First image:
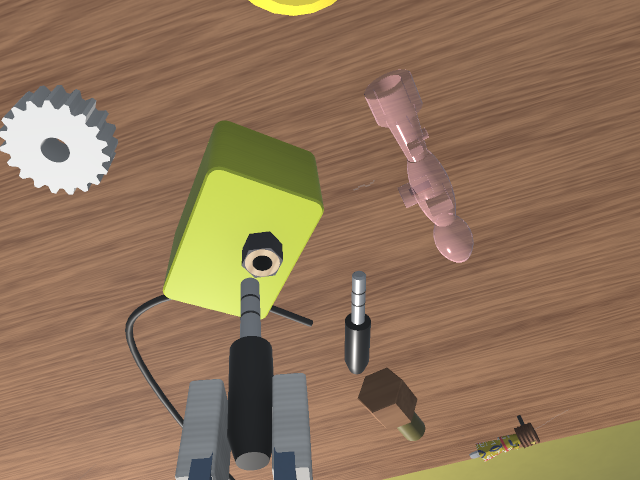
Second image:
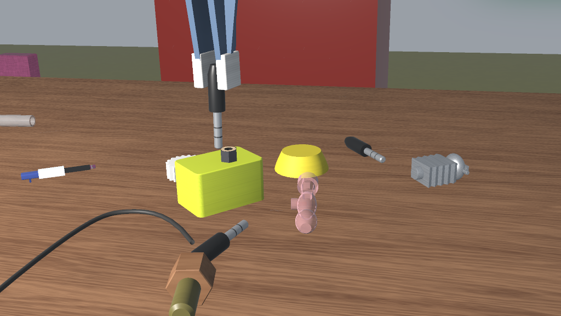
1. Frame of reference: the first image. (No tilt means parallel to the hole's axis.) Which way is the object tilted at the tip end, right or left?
Left

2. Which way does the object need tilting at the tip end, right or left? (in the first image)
Right

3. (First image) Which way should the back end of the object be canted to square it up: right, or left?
It should be canted left.

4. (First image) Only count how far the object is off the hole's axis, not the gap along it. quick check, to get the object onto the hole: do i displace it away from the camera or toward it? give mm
toward the camera, 7.0 mm

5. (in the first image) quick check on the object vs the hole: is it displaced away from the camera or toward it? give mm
away from the camera, 7.0 mm

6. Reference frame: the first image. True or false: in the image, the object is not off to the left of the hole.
False

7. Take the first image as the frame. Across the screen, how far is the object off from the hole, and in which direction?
4.1 mm to the left
